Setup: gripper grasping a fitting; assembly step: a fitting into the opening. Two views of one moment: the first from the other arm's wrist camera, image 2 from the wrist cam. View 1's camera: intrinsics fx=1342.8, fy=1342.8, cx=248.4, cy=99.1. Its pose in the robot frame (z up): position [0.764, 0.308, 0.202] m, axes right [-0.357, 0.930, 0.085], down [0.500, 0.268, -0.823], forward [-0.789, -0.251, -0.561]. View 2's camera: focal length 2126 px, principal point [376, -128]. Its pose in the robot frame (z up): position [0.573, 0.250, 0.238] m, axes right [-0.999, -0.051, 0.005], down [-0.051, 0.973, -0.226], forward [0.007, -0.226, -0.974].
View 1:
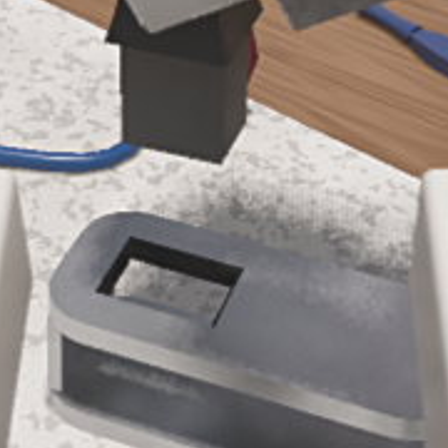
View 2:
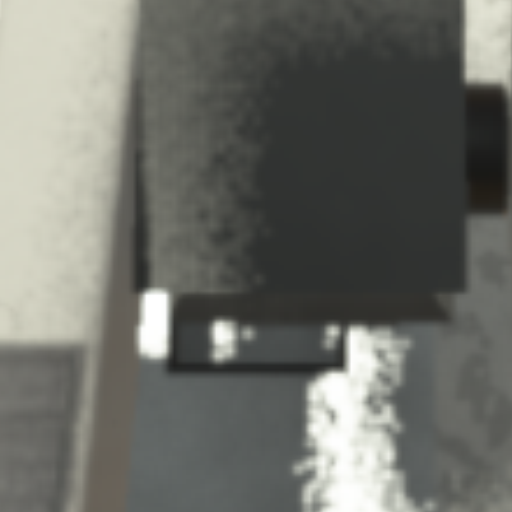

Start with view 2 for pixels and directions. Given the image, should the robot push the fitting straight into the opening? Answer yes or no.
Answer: No. Swing the fitting's back end 3 deg toward the bottom of the picture, pivoting on its bottom. Move the fitting 6.5 mm to the left and 1.4 mm toward the bottom of the picture. Then slide it straight in.
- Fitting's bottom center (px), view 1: [184, 136]
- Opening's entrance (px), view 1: [170, 280]
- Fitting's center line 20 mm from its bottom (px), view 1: [185, 42]
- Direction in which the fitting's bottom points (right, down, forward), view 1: [-0.03, 0.83, 0.55]
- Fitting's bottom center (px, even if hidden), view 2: [319, 210]
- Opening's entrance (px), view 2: [258, 246]
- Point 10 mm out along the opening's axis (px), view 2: [252, 240]
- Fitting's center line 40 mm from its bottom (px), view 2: [303, 133]
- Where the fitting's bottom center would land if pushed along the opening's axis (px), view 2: [325, 231]
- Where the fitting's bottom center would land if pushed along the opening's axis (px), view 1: [175, 257]
